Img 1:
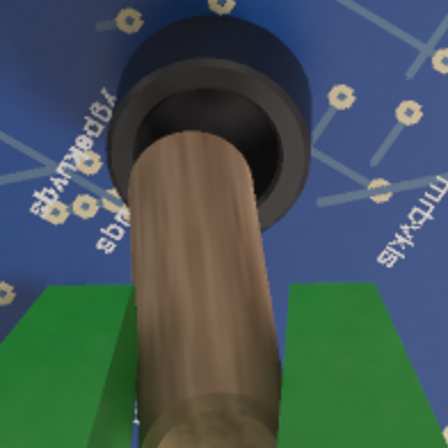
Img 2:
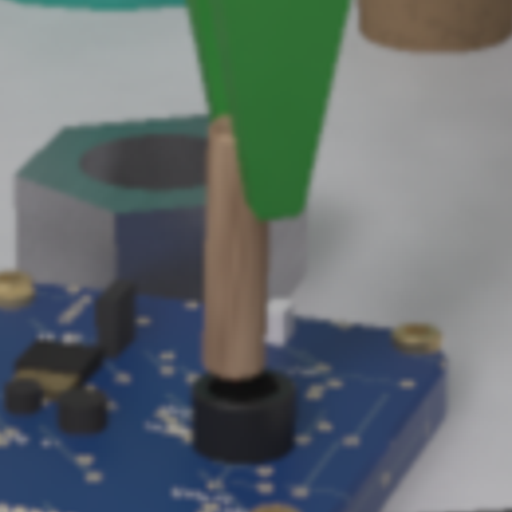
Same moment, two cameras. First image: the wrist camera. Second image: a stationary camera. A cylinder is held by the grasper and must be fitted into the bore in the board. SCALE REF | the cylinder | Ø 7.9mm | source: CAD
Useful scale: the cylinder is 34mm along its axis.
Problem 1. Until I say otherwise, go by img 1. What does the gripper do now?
Swing the cylinder's rear end 6° left, pivoting on its leading end. Shift the cylinder 0.9 mm right and 1.1 mm closer to the camera. Then guide it straight in.
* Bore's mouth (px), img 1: [207, 155]
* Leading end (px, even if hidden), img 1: [190, 183]
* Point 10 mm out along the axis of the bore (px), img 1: [198, 224]
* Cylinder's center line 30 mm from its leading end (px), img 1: [214, 429]
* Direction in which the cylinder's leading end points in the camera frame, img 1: [-0.09, -0.34, 0.94]
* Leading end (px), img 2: [234, 366]
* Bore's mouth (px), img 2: [243, 385]
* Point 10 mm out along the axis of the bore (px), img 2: [243, 312]
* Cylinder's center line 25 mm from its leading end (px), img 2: [239, 189]
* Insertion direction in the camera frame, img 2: [0.04, 0.92, 0.39]
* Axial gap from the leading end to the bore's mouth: 2.3 mm
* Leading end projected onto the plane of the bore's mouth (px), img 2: [234, 382]
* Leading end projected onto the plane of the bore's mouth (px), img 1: [192, 168]
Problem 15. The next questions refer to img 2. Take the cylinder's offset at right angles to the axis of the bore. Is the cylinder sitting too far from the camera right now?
Yes
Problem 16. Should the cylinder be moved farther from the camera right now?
No
